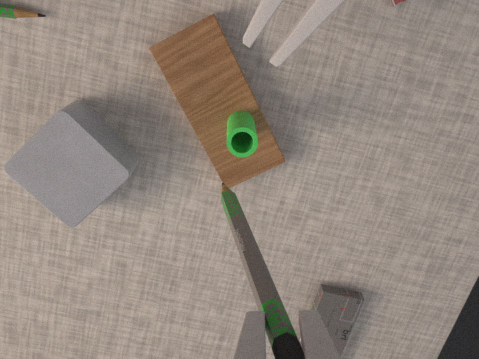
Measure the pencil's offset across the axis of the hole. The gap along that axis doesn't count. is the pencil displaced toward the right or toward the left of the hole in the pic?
toward the left
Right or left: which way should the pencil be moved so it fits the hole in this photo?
right
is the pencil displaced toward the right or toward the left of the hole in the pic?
toward the left
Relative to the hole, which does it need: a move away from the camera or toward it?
toward
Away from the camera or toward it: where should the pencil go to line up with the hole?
Toward it
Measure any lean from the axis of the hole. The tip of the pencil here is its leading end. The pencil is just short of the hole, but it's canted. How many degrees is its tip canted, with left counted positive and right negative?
+9°
